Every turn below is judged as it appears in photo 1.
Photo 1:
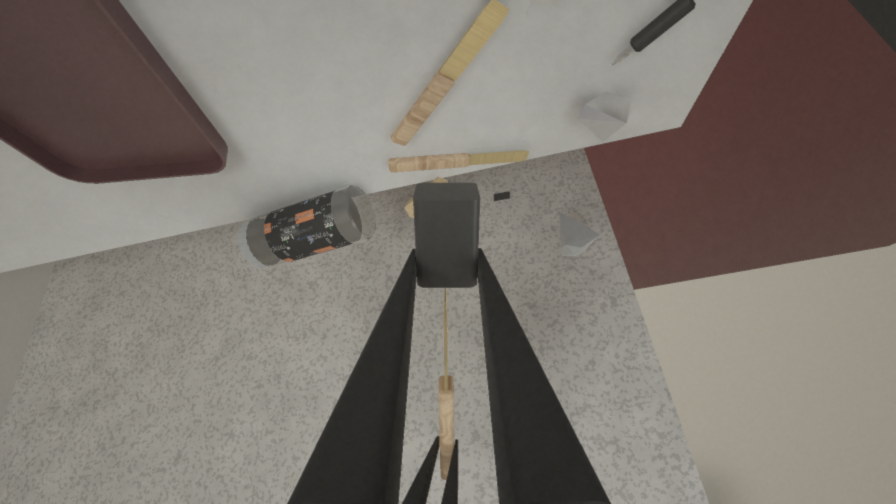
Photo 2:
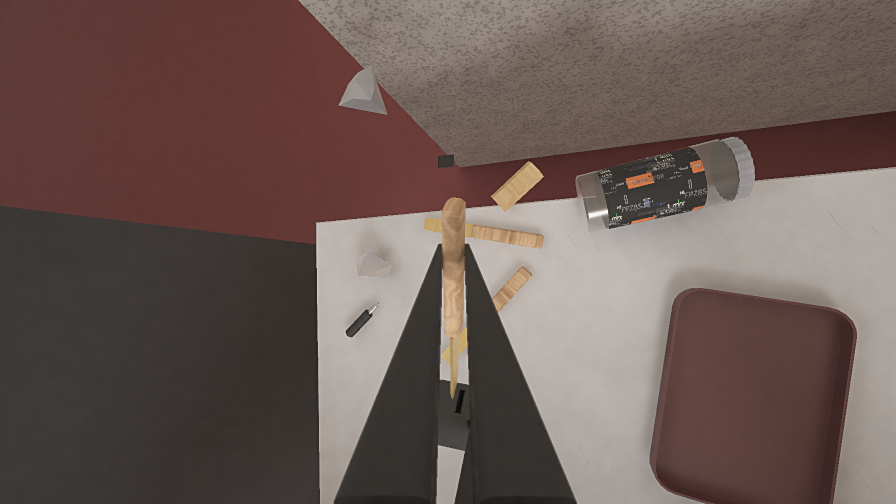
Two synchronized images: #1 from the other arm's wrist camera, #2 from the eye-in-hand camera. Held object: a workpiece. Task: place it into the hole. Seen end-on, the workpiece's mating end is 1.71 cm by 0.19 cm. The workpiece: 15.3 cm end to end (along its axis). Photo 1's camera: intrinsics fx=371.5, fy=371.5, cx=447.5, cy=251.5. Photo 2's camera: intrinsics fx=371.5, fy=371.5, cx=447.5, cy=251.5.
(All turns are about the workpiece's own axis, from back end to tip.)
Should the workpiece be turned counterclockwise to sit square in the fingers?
No
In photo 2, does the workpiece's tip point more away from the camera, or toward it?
Away
